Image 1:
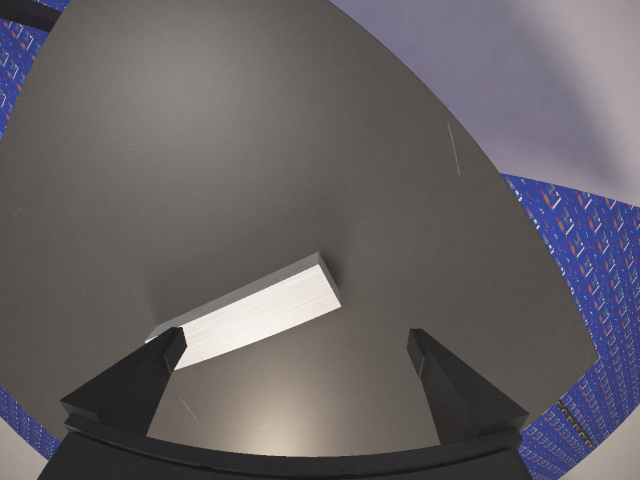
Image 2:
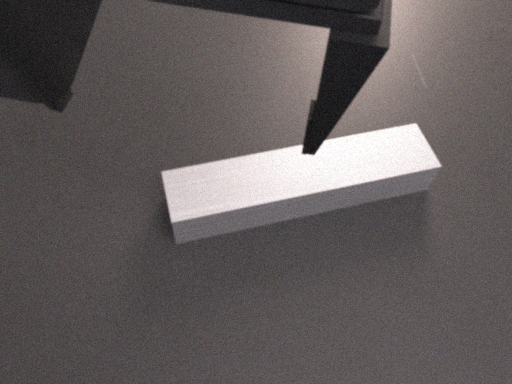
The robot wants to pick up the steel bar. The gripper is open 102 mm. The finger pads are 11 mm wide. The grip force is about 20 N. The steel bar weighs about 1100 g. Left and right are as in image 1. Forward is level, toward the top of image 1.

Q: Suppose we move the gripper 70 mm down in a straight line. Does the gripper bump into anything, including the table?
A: No.
